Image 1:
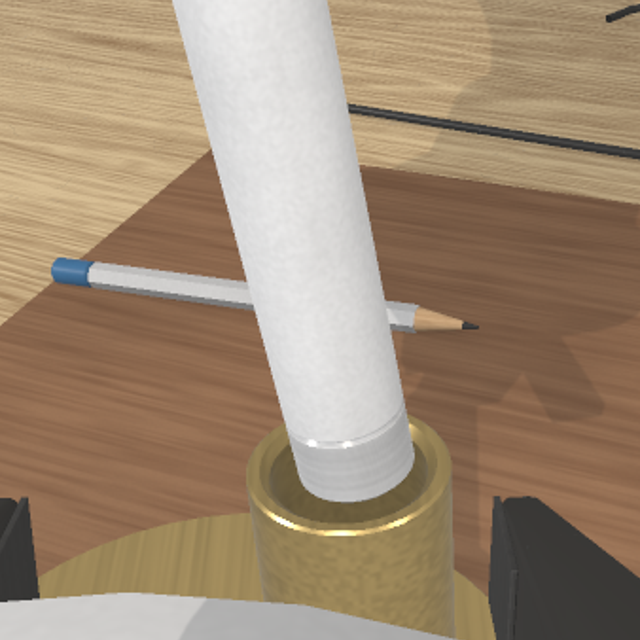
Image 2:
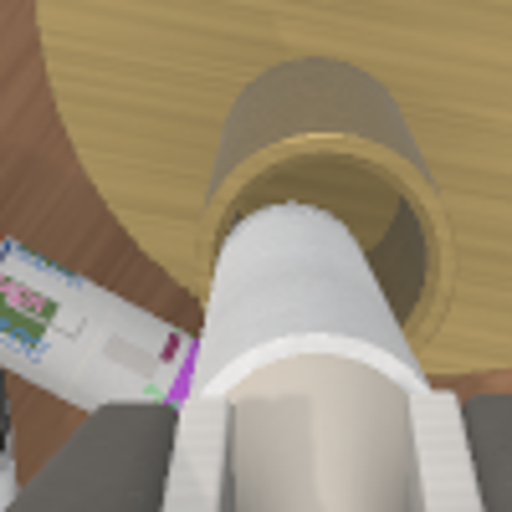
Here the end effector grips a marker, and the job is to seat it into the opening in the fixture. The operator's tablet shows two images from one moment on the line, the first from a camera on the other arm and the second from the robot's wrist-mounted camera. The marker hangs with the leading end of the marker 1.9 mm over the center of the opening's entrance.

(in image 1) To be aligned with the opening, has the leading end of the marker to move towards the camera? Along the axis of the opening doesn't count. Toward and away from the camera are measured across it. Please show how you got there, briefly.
Image 1: leading end at (357, 468), opening at (347, 464)
Image 2: leading end at (290, 276), opening at (325, 264)
Let g be the gap along the axis, d the offset away from image 1's camera, and s the offset to the right in image 1
s ≈ 1.2 mm
In image 1 it looks -0.7 mm out along the axis: 0.78 g + 0.63 d = -0.7
In image 2 it looks -3.7 mm across the axis (right is positive): 0.97 d - 0.24 s = -3.7
Solving: g = 1.9 mm, d = -3.5 mm
Final answer: No
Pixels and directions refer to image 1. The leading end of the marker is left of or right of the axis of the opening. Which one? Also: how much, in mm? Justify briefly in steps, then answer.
Leading end at (357, 468), opening at (347, 464)
Gap along the axis ≈ 1.9 mm
Pushed straight in, it lands at (358, 480)
Its miss has a component of 9.4 px right
Scale that way ≈ 7.73 px/mm
Offset = 9.4 / 7.73 = 1.2 mm
Final answer: Right, 1.2 mm
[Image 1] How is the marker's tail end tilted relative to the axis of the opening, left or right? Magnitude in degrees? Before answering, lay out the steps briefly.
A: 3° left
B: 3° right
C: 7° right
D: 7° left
Leading end at (357, 468)
50 mm back along its center line: (273, 103)
If it were straight, that would be at (328, 95)
The difference has a component of 54.9 px left
At about 9.64 px/mm, that's 54.9 / 9.64 = 5.7 mm
Its tail end leans asin(5.7 / 50) = 7° that way, so its leading end points right
Final answer: D
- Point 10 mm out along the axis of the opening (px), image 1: (342, 402)
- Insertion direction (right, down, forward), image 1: [0.07, 0.80, 0.60]
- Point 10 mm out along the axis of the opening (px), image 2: (328, 290)
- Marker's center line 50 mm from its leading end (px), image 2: (302, 373)
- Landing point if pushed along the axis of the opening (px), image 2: (290, 271)
